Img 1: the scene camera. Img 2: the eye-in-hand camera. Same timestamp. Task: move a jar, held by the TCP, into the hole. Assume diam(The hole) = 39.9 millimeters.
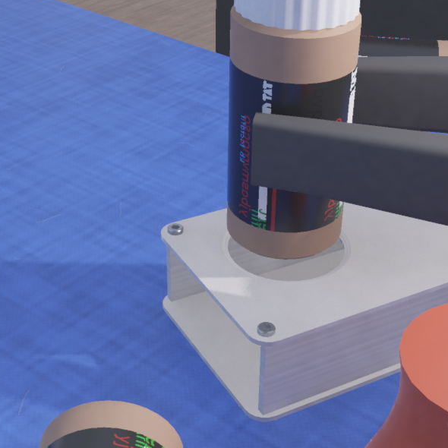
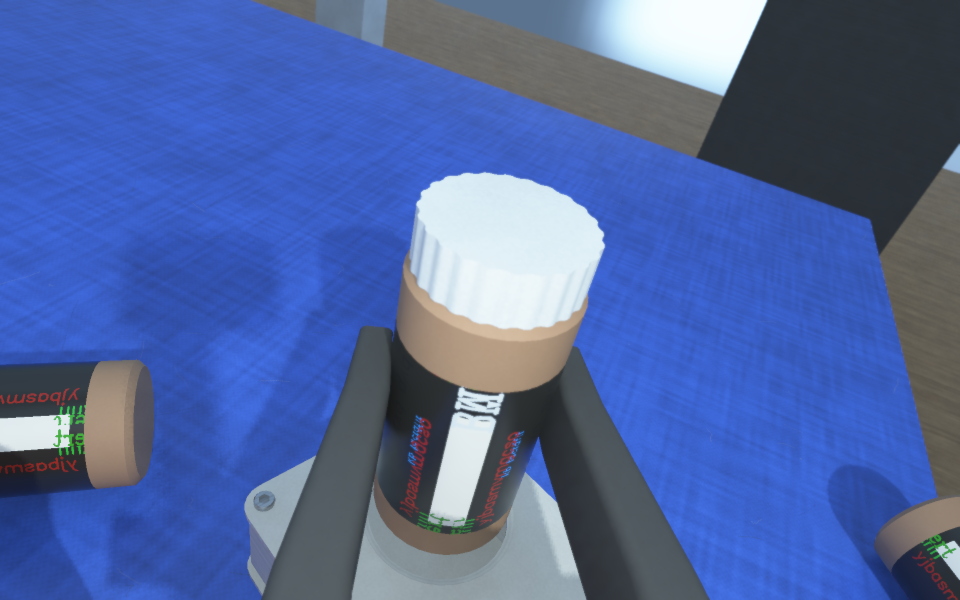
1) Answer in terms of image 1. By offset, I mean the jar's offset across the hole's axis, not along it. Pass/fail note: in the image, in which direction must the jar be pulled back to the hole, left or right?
Right
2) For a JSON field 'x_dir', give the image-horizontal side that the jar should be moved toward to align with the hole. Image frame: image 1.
right
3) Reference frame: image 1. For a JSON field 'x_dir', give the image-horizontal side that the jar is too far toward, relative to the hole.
left
